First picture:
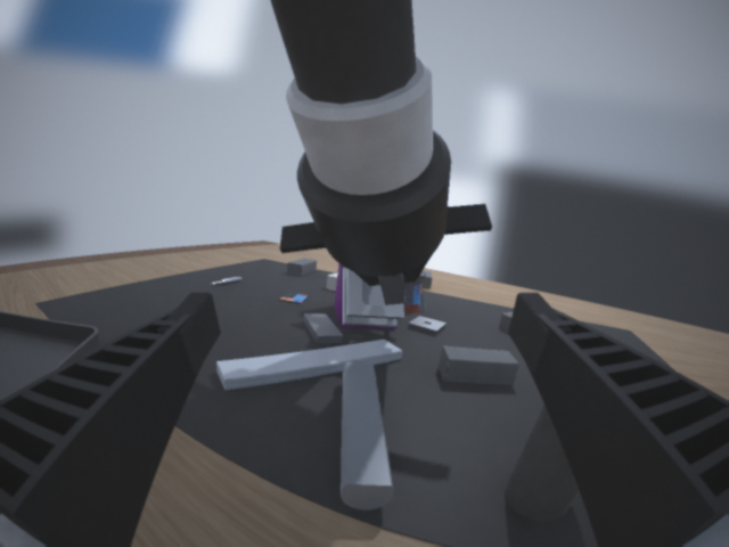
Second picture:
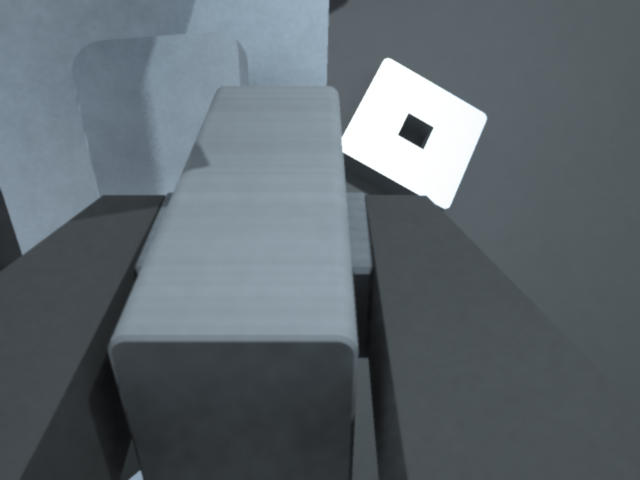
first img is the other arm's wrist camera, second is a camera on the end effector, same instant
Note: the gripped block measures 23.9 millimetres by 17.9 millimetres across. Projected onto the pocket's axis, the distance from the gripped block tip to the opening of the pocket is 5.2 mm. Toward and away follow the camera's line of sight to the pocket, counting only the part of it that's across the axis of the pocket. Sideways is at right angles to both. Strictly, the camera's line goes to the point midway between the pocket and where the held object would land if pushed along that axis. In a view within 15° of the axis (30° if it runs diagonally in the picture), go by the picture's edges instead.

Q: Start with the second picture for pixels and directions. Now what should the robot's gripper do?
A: Tilt the gripped block's rear end 18.6° to the right and 8.5° further from the camera, pivoting on its leading end. Shift the gripped block 12.7 mm to the left and 9.0 mm nearer to the camera. Then push it straight in.
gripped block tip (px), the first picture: [394, 291]
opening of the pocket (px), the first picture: [375, 289]
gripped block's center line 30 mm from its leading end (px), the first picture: [391, 275]
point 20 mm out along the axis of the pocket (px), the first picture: [381, 279]
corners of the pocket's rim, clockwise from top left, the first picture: [361, 272], [388, 275], [389, 306], [362, 304]
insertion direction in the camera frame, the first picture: [-0.21, 0.46, 0.86]
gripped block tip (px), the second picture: [279, 160]
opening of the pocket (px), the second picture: [172, 138]
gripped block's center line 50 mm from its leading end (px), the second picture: [246, 424]
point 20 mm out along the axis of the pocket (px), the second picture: [197, 203]
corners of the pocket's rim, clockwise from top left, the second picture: [64, 43], [246, 29], [255, 211], [106, 236]
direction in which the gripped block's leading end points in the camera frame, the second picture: [0.00, -0.55, 0.83]
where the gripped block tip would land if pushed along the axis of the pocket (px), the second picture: [270, 147]
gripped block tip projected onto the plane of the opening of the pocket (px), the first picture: [392, 294]

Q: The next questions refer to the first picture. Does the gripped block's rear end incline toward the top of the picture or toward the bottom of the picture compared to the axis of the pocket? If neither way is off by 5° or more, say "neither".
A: neither
